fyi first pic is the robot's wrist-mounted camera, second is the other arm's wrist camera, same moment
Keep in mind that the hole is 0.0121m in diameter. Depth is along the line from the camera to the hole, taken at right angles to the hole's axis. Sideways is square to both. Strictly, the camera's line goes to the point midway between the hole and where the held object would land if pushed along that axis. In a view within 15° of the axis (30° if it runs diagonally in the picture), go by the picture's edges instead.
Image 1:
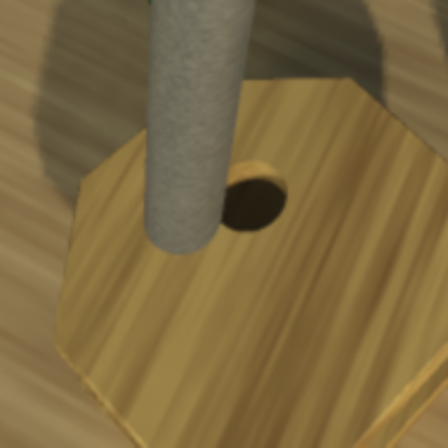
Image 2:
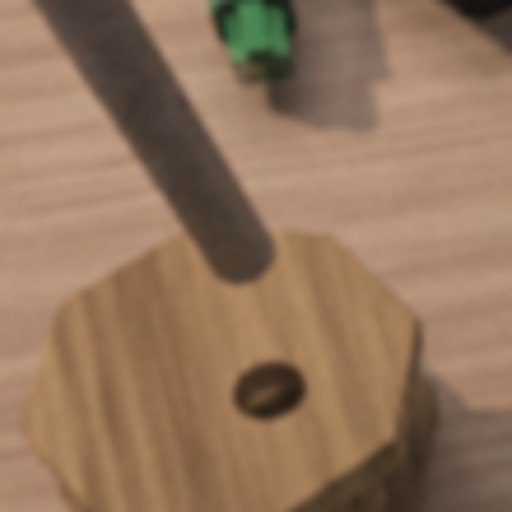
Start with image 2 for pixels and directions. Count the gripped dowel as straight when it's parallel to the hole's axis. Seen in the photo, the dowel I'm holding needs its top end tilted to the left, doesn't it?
No
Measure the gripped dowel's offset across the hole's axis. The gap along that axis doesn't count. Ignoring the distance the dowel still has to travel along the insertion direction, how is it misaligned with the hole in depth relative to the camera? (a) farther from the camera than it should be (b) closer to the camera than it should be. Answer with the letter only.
a
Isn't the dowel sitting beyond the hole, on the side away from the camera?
Yes
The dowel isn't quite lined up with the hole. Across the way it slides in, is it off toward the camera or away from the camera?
away
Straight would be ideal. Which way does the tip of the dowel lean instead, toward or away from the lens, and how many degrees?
Away from the lens, 3°
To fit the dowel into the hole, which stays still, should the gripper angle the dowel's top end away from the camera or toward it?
Angle the top end 3 degrees away from the camera.
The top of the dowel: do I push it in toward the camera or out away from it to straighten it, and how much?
Out away from the camera, 3 degrees
